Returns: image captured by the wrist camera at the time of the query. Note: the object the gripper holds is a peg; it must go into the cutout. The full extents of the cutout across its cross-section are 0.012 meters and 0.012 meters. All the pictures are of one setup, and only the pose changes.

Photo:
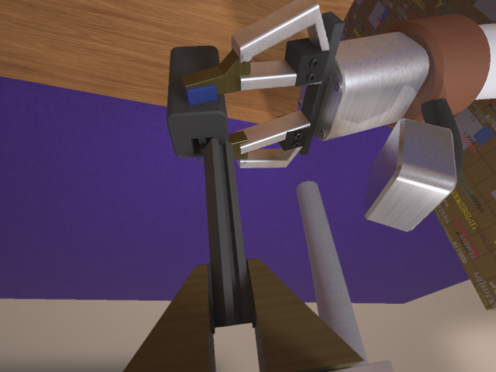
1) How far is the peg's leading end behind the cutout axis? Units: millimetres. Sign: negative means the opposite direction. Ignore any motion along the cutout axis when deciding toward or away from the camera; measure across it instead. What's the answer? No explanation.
-4
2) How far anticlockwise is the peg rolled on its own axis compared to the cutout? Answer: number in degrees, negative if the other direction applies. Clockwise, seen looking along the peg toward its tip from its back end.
-27
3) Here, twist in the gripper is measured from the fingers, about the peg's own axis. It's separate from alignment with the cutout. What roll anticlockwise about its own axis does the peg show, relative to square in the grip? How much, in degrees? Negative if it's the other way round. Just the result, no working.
-27
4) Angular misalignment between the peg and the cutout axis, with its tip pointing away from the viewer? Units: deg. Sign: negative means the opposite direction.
-11
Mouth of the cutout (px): [203, 145]

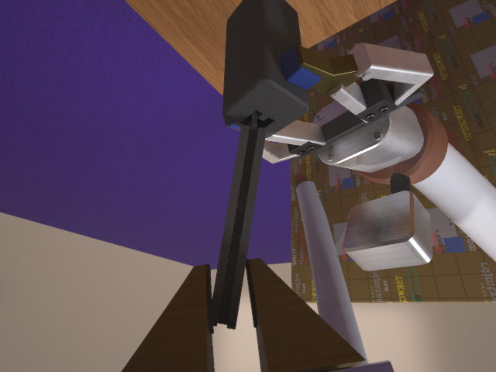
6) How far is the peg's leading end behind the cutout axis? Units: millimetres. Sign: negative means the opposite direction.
0
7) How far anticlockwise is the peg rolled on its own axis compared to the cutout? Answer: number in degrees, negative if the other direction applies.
37
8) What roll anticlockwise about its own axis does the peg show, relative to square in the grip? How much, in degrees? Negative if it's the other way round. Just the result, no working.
4
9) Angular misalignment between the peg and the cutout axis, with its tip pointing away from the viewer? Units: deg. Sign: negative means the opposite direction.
-16
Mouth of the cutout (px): [257, 121]

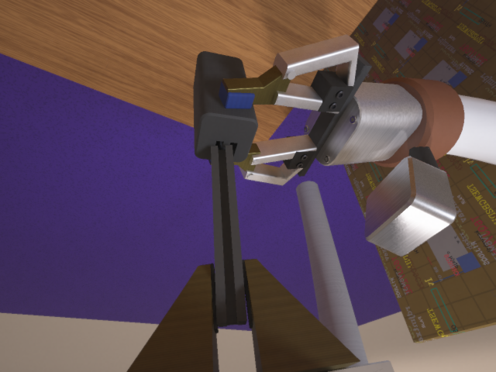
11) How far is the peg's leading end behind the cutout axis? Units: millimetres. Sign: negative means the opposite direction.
0
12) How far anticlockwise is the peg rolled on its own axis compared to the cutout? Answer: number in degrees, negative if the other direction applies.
14
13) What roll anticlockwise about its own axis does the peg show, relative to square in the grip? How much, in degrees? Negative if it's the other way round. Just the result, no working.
0
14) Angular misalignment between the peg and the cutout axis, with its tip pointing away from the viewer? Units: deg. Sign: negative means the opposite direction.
-8
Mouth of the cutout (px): [225, 149]

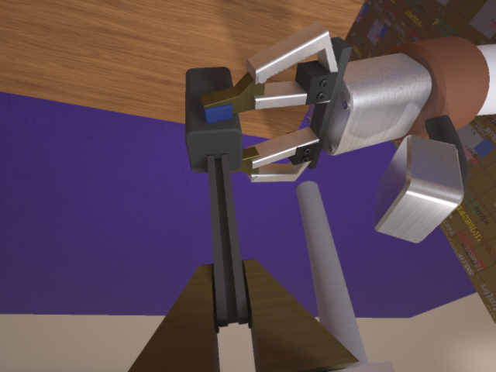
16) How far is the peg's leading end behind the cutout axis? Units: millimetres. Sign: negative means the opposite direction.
0
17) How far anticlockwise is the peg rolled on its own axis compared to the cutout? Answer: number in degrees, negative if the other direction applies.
0
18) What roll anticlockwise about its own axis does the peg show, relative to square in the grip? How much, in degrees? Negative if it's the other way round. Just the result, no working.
0
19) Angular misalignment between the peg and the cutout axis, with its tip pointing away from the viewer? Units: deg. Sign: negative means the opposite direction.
0
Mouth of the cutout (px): [218, 161]

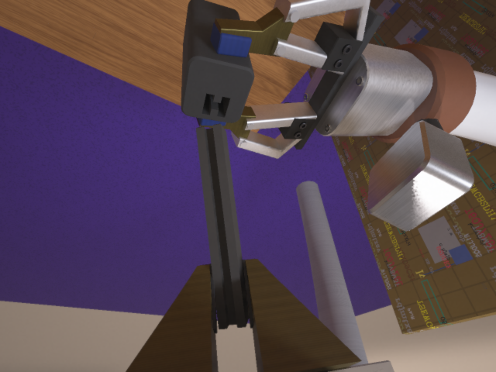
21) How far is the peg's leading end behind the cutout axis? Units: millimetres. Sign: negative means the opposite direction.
2
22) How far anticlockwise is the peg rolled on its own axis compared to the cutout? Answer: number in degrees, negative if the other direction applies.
29
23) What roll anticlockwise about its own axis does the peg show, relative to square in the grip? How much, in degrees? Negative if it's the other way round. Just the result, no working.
12
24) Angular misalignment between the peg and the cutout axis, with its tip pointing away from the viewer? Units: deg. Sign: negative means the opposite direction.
-30
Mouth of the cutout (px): [215, 106]

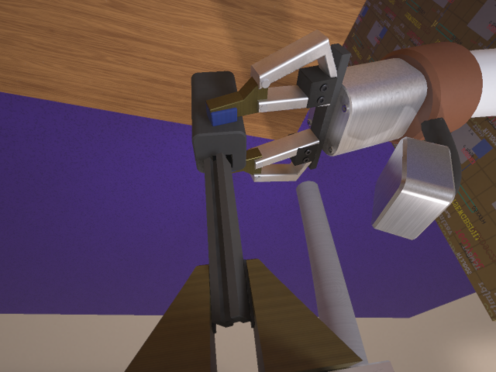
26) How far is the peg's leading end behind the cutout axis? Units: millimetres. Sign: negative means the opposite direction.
-6
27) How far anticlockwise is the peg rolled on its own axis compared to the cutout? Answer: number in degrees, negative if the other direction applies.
24
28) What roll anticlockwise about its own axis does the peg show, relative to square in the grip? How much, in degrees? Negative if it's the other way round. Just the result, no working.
24
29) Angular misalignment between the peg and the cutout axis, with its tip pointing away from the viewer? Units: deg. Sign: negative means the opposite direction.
0
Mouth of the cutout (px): [223, 162]

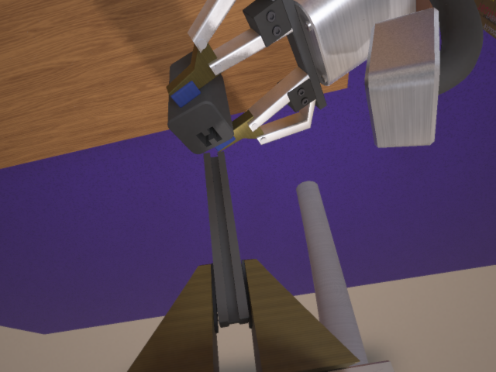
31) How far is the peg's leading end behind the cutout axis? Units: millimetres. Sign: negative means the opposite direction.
0
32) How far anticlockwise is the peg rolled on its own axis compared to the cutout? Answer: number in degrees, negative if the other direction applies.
-28
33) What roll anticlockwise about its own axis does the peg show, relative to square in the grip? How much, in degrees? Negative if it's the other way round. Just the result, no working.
0
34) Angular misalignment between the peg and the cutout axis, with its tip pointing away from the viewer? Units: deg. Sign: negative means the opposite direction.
-3
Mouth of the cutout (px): [209, 137]

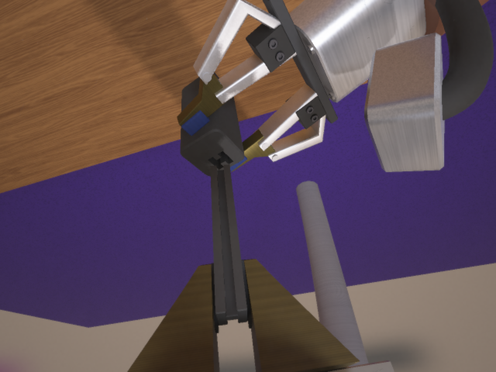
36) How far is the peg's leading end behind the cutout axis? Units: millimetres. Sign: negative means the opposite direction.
-1
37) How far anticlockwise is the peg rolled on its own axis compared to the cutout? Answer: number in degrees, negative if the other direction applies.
-33
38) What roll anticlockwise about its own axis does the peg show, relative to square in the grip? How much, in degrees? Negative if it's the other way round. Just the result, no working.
1
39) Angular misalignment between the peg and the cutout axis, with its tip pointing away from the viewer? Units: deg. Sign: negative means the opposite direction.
8
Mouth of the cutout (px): [220, 160]
